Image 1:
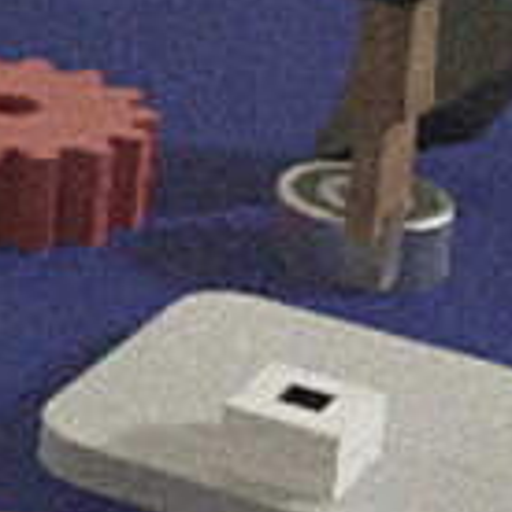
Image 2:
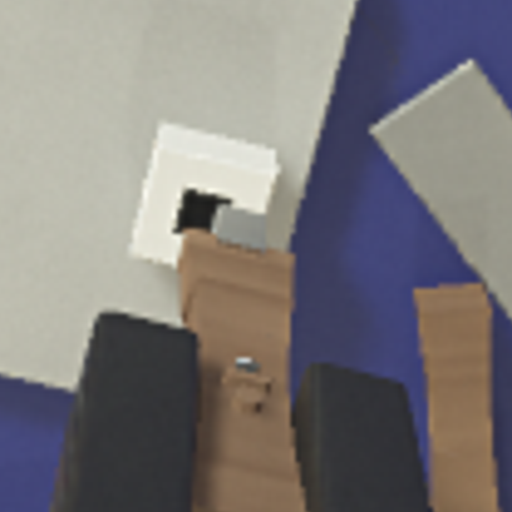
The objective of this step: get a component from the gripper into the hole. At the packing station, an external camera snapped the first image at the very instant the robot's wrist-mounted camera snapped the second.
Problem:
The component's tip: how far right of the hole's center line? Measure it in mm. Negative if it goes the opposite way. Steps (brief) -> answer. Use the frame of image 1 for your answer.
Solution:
Tip at (368, 282), hole at (306, 397)
Gap along the axis ≈ 21.5 mm
Pushed straight in, it lands at (351, 421)
Its miss has a component of 48.1 px right
Scale that way ≈ 7.03 px/mm
Offset = 48.1 / 7.03 = 6.8 mm
=> 6.8
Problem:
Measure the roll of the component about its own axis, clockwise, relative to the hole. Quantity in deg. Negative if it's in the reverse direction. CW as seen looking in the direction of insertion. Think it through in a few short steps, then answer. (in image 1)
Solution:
Across its tip, its midline runs from (347, 276) to (388, 287)
Matched to the hole, that would run from (347, 276) to (389, 287)
So it's rolled about 1° clockwise
=> 1
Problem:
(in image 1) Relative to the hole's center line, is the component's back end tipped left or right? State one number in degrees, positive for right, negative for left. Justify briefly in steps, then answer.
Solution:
Tip at (368, 282)
30 mm back along its center line: (391, 82)
If it were straight, that would be at (391, 82)
The difference has a component of 0.0 px right
At about 7.29 px/mm, that's 0.0 / 7.29 = 0.0 mm
Its back end leans asin(0.0 / 30) = 0° that way
=> 0
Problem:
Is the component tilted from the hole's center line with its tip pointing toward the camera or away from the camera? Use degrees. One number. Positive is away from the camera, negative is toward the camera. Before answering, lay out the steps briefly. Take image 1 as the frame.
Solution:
If it were straight, the component would be seen about 67° from end-on
It's seen about 67° from end-on
Its back end leans 67 - 67 = 0°
=> 0
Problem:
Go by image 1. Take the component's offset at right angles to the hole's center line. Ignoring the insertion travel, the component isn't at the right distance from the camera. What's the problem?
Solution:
It's too close to the camera.
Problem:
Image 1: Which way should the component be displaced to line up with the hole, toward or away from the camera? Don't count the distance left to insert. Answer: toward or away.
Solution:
away
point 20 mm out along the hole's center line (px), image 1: (320, 270)
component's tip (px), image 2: (236, 229)
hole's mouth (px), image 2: (202, 216)
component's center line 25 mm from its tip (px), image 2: (235, 315)
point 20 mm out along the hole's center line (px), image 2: (199, 274)
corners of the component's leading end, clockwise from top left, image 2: (219, 201), (265, 213), (252, 255), (207, 244)
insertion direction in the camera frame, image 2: [0.00, -0.30, 0.95]
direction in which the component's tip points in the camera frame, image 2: [0.00, -0.30, 0.95]
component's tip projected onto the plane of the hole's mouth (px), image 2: (236, 169)
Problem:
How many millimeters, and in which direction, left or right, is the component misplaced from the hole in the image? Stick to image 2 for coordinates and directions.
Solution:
4.7 mm, right
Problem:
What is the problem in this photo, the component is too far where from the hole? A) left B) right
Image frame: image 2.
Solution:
B
